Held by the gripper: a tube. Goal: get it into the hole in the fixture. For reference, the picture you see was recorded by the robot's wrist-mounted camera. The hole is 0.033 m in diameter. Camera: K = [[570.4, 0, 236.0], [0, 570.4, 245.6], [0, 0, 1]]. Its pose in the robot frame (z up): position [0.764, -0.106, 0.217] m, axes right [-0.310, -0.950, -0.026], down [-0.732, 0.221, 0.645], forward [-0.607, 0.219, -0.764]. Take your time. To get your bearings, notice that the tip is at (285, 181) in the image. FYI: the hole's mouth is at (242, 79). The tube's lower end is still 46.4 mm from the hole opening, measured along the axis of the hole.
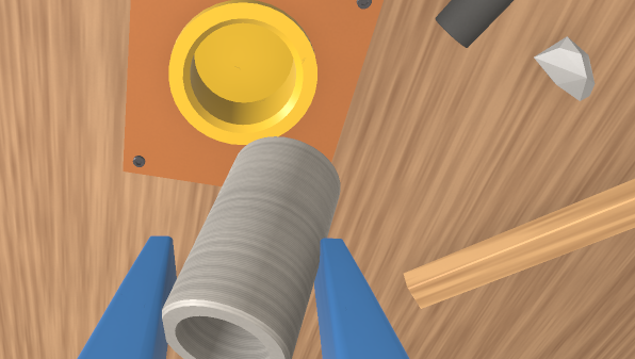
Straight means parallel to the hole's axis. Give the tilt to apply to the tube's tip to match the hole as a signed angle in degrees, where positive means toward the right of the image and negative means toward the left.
-16.9°

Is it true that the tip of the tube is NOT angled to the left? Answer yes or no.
yes

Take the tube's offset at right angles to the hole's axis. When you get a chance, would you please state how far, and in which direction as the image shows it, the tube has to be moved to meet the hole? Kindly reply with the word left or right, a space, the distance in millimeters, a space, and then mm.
left 11.4 mm

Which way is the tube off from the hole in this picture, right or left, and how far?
Right, 11.4 mm
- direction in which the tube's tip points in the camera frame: [0.31, -0.73, 0.62]
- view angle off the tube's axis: 44.1°

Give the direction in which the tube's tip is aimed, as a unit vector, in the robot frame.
[0.06, -0.32, -0.95]
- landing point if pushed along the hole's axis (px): (279, 99)
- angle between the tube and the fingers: 18.0°

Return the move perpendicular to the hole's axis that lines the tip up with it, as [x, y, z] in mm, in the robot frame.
[9.6, 9.2, 0.0]
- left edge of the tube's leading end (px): (233, 172)
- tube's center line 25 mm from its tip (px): (257, 254)

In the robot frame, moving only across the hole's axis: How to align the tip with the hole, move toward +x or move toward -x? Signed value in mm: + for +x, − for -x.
9.6

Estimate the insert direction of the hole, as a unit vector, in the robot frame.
[0.00, 0.00, -1.00]

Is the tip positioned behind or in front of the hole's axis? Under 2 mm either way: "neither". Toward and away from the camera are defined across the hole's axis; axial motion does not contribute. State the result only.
behind

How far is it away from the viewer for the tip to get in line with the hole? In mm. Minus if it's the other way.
-6.8

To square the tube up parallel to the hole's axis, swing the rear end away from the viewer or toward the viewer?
toward
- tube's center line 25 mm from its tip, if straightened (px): (290, 245)
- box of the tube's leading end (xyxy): [233, 136, 340, 220]
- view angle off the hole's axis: 23.9°

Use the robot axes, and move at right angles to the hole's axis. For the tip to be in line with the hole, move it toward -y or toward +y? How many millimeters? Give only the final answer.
9.2 mm +y
